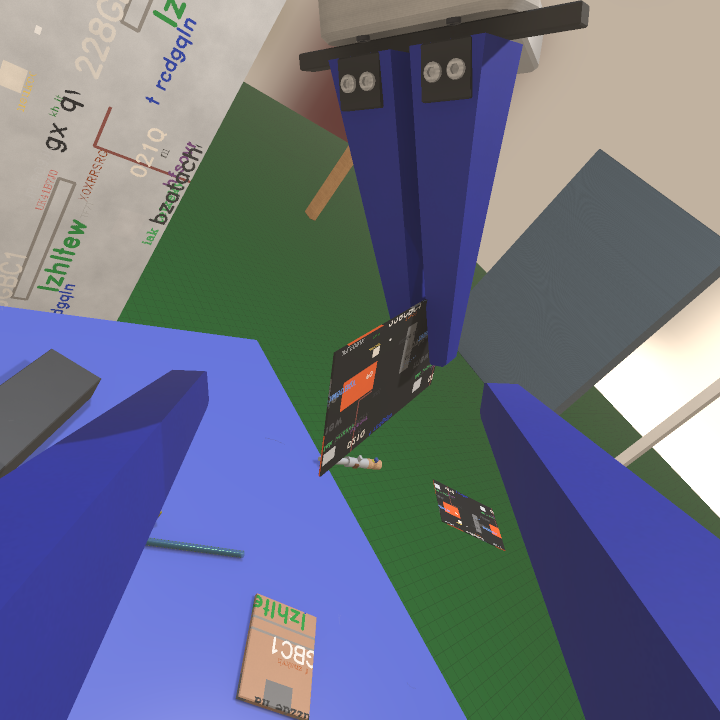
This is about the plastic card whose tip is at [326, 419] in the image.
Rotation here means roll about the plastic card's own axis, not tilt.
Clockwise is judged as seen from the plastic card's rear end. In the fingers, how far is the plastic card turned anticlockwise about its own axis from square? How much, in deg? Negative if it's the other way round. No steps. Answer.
14

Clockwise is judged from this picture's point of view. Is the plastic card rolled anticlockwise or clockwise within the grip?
Clockwise
